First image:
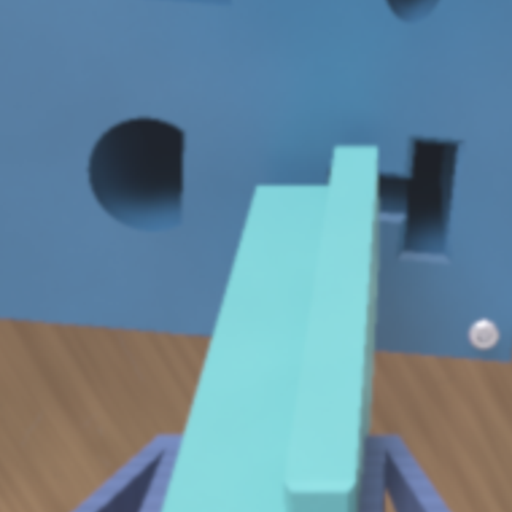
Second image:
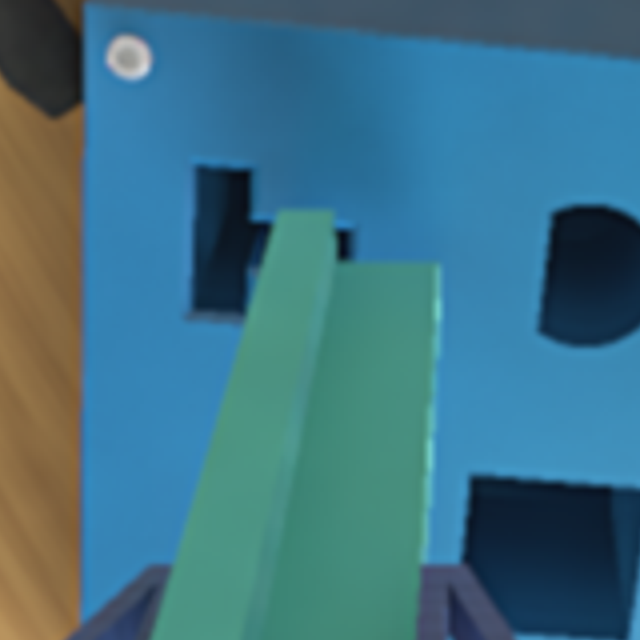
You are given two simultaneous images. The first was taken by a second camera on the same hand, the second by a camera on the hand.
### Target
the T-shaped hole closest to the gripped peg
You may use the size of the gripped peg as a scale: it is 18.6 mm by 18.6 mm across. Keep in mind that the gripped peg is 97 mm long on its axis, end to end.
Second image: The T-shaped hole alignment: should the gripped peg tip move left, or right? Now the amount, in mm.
Left, 11.6 mm
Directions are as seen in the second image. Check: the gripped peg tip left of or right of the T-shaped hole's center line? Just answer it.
Right
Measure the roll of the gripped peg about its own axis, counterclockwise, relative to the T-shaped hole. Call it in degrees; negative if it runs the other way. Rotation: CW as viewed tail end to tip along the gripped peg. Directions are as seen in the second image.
5.5
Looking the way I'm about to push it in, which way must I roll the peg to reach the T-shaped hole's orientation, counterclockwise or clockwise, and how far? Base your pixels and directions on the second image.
Clockwise, 5.5°.
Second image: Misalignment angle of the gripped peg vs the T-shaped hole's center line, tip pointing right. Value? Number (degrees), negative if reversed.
0.0
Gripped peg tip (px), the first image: (318, 202)
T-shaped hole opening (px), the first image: (392, 197)
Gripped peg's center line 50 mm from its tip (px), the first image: (294, 344)
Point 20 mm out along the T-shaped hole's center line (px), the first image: (391, 244)
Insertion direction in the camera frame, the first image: [0.00, -0.40, 0.92]
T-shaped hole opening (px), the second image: (270, 248)
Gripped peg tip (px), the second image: (361, 281)
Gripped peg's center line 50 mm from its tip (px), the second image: (329, 479)
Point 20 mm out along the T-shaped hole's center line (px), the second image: (251, 312)
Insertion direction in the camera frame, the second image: [0.00, -0.41, 0.91]
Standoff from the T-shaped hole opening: 6.7 mm
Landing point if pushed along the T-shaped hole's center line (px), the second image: (364, 261)
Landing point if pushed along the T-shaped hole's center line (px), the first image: (320, 187)
